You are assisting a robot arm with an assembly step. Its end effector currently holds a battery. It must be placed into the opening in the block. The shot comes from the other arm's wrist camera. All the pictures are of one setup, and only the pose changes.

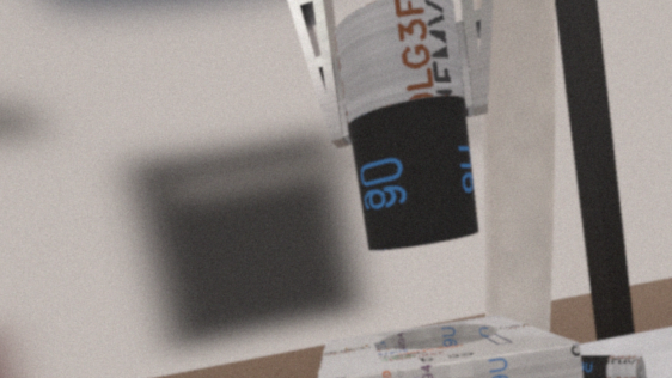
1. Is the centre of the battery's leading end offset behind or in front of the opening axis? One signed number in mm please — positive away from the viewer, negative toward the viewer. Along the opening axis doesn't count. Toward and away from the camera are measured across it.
6.9
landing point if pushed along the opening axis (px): (434, 331)

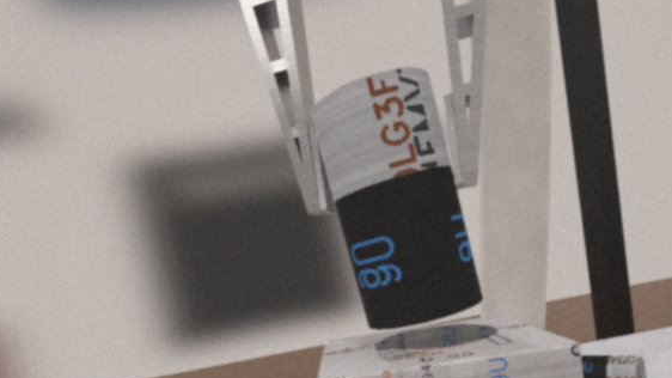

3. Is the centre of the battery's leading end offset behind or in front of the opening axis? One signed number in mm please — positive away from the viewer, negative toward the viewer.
-3.7
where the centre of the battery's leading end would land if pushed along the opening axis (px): (428, 339)

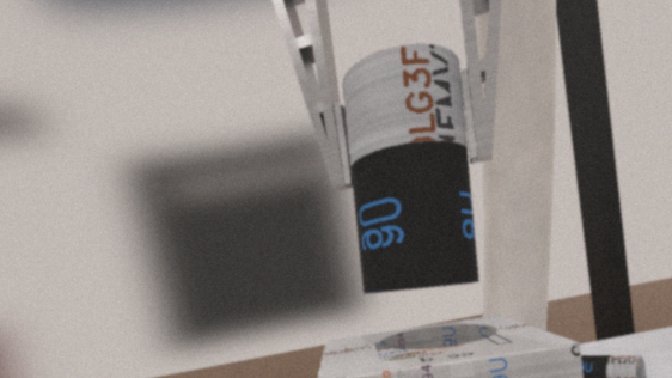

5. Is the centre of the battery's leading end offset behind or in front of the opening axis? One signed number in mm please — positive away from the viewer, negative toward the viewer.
-1.3
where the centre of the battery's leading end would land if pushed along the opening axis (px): (426, 337)

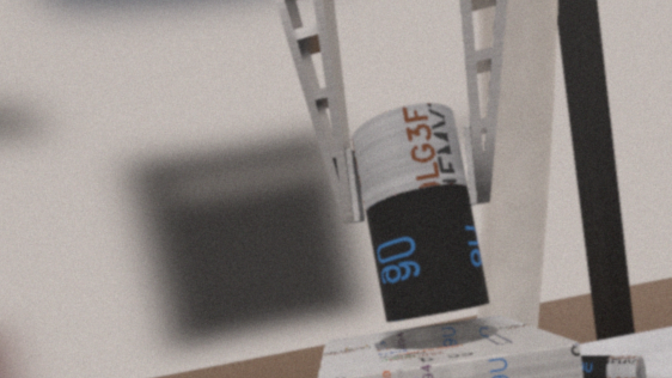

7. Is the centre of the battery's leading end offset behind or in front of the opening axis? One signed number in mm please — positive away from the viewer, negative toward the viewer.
13.5
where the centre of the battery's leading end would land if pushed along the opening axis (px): (438, 327)

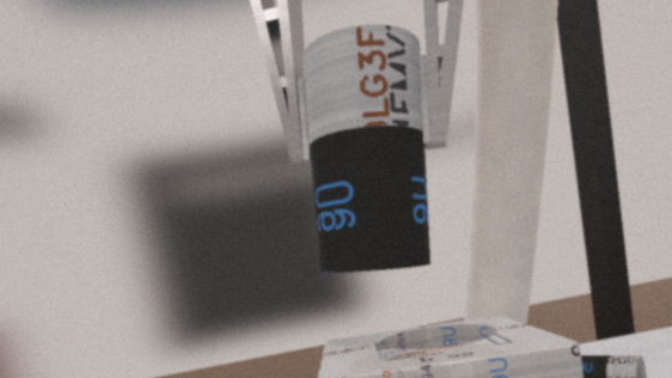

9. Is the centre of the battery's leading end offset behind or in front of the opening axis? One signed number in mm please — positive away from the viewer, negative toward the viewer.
2.5
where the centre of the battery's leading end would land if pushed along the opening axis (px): (384, 340)

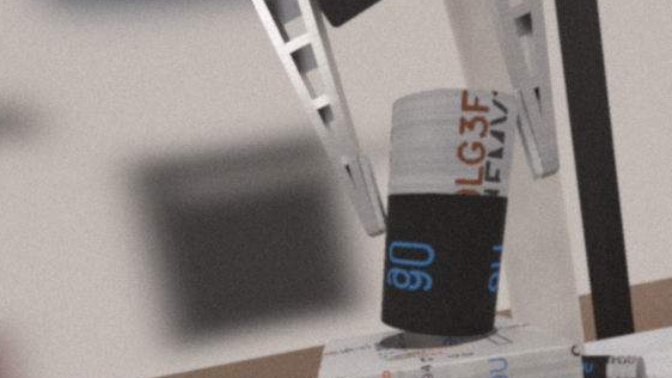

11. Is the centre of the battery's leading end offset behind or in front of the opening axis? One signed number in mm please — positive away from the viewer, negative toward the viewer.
2.2
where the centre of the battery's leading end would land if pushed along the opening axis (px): (437, 334)

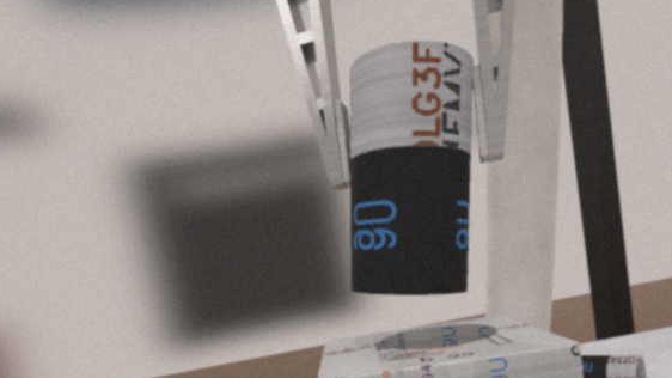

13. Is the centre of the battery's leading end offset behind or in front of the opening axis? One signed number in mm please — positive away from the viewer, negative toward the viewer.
-2.7
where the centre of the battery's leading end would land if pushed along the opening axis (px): (414, 340)

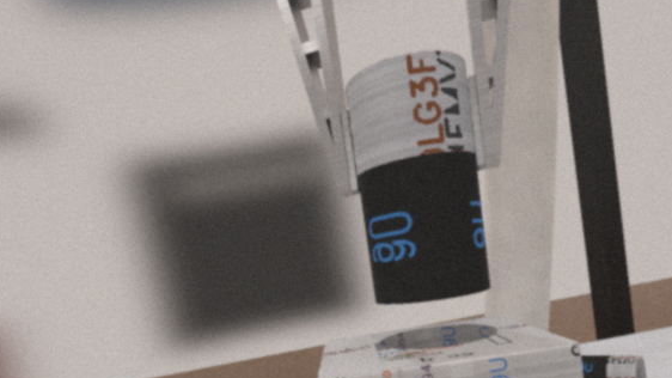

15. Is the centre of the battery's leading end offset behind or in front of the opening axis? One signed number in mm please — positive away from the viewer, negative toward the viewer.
0.0
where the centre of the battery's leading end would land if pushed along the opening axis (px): (436, 335)
